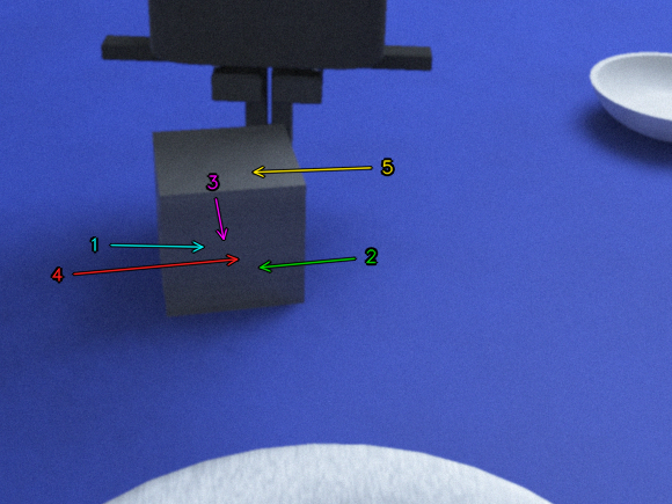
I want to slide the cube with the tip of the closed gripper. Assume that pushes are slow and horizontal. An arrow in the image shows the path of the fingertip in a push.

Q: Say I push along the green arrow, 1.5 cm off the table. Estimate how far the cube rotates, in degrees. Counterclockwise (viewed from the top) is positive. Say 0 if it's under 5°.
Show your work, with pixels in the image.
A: The push goes from (354, 258) to (260, 267).
In the image, it goes mostly left.
The center of mass is at (227, 216). Projected to the push's height, it's at (228, 235).
The push's line passes below the center of mass.
Pushing left, below the center of mass, turns it clockwise.
Answer: -28
